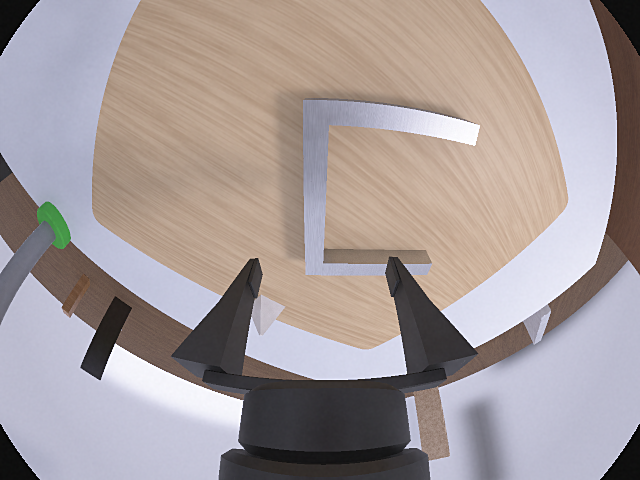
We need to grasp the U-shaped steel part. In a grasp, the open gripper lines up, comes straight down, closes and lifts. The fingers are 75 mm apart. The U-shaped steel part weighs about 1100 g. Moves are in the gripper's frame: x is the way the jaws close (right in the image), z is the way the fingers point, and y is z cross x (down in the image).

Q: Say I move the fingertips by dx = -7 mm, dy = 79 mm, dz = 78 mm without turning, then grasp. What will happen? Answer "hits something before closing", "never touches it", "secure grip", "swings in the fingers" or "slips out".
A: hits something before closing

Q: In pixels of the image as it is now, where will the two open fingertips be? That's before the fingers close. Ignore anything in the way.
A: (282, 265) and (352, 265)

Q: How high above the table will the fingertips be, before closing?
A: 5 mm

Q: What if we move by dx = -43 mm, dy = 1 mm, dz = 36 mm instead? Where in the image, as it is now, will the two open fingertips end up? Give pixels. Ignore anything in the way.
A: (216, 232) and (315, 230)

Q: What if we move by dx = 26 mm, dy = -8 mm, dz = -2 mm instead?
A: (302, 258) and (429, 255)
